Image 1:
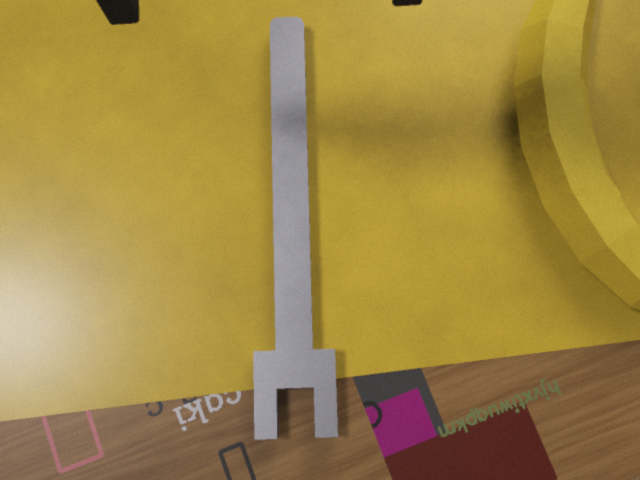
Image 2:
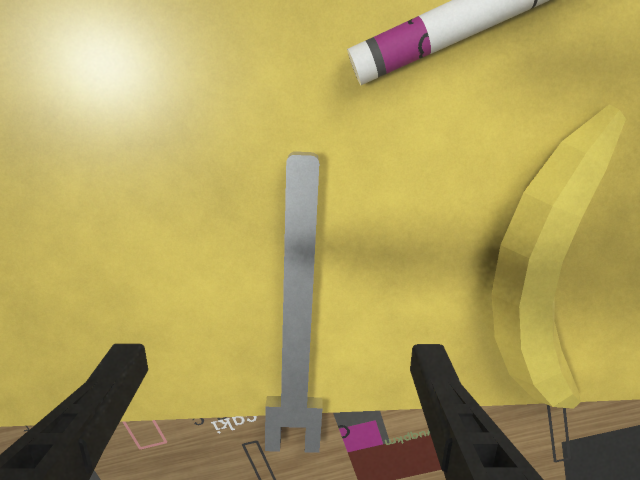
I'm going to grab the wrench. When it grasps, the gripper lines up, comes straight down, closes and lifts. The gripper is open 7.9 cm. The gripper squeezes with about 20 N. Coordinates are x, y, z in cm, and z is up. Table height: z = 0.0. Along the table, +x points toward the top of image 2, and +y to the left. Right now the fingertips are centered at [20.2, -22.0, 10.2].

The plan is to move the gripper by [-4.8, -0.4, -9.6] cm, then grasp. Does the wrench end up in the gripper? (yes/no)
yes

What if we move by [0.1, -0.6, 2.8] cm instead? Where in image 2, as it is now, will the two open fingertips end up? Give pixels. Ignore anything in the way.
[130, 427] and [460, 427]

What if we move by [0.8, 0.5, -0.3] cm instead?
[127, 328] and [393, 329]

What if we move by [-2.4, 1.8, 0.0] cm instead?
[101, 420] and [348, 420]

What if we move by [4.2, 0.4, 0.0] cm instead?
[106, 223] and [407, 225]

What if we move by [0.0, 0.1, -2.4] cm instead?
[168, 314] and [393, 315]
